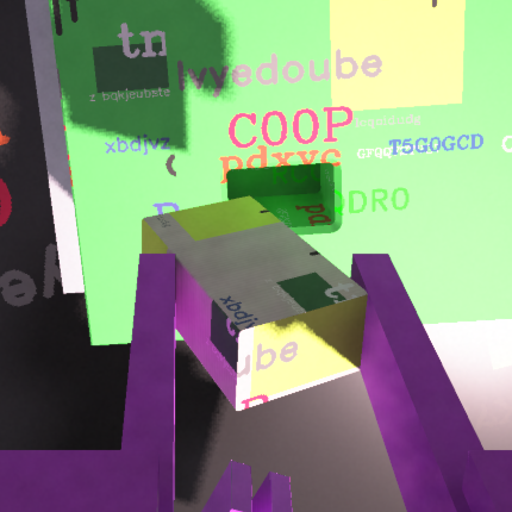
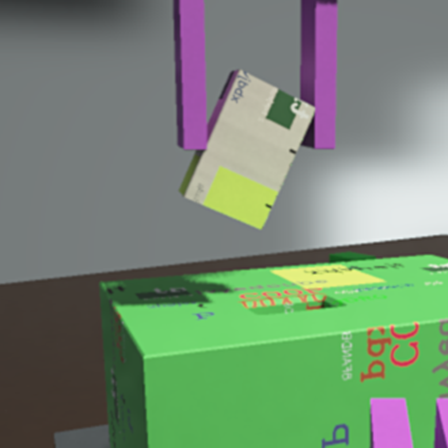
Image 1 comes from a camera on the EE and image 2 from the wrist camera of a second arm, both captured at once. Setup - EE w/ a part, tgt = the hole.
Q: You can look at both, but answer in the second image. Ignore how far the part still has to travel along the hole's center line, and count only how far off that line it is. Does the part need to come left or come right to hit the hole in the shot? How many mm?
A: Right, 13 mm
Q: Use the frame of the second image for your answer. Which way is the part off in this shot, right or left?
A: It's off to the left.
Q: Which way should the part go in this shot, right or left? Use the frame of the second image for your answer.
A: It should go right.
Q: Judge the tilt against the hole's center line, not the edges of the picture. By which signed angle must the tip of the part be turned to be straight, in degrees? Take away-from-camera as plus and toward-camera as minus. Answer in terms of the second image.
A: +2°
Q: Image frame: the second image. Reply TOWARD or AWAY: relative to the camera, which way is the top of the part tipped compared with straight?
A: AWAY
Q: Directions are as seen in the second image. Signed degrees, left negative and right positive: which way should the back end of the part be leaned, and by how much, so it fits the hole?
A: -26°
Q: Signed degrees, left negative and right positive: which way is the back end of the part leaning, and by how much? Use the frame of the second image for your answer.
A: +26°
